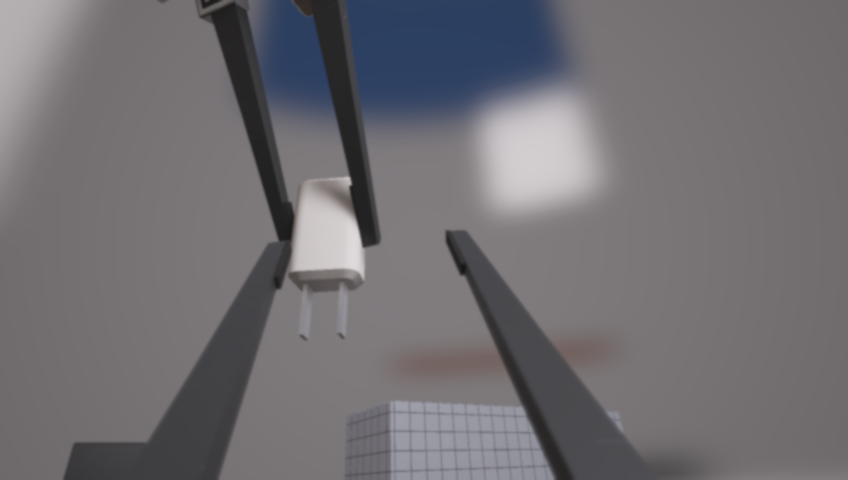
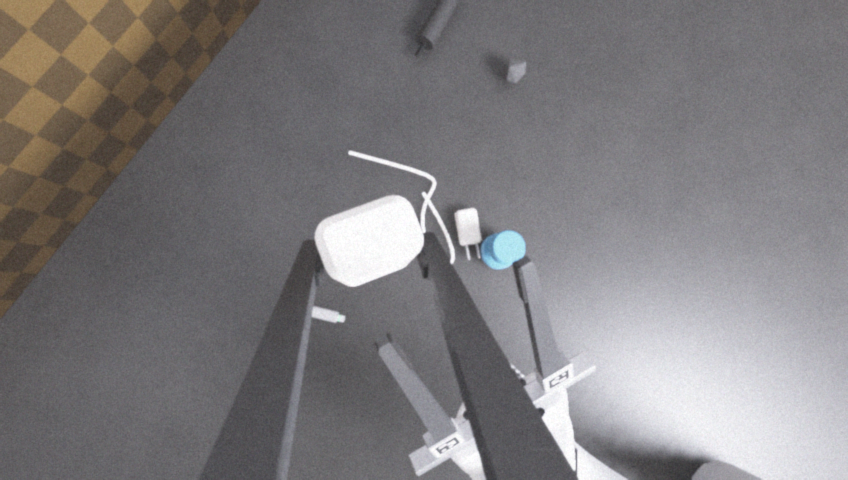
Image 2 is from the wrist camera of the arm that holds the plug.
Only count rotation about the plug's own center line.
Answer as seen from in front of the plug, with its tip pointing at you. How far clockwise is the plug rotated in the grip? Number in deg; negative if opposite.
17
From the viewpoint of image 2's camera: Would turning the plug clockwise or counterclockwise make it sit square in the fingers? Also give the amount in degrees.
Clockwise, 17°
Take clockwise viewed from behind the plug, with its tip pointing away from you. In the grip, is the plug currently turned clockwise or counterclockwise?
Counterclockwise
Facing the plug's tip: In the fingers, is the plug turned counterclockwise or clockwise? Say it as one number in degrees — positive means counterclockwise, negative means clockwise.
-17
